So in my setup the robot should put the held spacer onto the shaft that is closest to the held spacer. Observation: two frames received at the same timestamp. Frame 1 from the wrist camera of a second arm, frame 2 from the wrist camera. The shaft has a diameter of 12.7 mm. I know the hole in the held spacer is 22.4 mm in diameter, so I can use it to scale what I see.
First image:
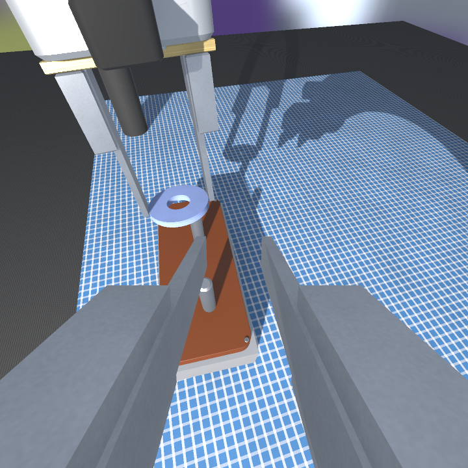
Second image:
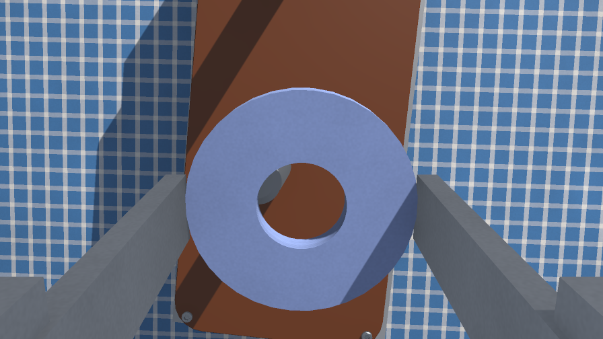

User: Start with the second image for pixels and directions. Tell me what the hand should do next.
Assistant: Swing the held spacer's tail end 9° up in the image, pivoting on its leading end. Move the held spacer 12.1 mm left and 3.6 mm up in the image. Then guide it straight on.
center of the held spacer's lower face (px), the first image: [180, 207]
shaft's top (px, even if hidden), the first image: [193, 210]
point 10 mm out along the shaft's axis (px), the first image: [192, 203]
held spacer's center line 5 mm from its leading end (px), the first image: [178, 203]
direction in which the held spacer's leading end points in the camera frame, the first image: [0.08, 0.70, 0.71]
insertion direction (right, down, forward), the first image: [0.00, 0.60, 0.80]
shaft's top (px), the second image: [257, 182]
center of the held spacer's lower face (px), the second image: [301, 198]
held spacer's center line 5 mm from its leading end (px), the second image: [301, 205]
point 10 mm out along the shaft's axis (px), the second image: [252, 186]
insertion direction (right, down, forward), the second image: [0.03, -0.09, 1.00]
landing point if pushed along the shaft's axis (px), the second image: [302, 195]
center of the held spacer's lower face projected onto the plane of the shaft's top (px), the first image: [181, 210]
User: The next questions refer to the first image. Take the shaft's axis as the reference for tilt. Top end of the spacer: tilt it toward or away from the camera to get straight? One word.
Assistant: toward
